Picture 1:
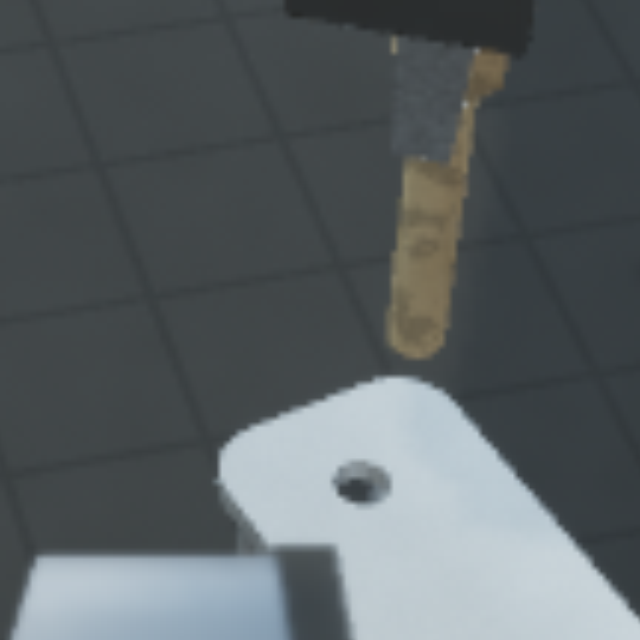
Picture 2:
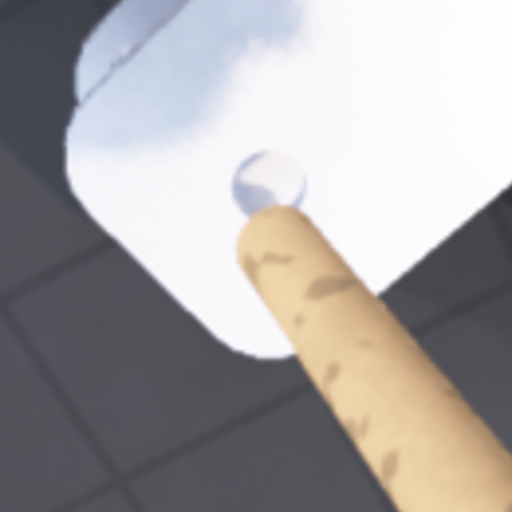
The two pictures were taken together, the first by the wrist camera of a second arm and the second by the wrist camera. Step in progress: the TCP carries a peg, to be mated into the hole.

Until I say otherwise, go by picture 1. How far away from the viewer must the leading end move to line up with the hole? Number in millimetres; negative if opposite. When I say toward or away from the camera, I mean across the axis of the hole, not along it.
-1.0

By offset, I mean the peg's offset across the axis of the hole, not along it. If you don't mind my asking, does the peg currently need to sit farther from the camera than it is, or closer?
closer
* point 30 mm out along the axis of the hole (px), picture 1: (392, 271)
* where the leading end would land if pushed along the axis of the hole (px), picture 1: (393, 480)

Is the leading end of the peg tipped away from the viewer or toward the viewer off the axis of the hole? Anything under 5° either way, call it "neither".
away
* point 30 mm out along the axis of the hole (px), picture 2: (308, 345)
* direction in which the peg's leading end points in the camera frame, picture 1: [0.04, 0.59, 0.80]
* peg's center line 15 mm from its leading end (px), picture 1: (426, 242)
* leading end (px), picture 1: (415, 333)
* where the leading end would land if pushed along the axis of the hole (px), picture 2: (254, 149)
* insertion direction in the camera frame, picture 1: [-0.01, 0.72, 0.69]
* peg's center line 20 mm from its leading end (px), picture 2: (376, 378)
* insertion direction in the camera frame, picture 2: [-0.07, -0.47, 0.88]
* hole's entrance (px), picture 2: (269, 186)
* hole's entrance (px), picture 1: (362, 483)

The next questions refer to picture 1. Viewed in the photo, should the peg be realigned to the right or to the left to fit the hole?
Left

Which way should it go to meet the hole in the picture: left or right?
Left
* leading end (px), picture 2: (277, 246)
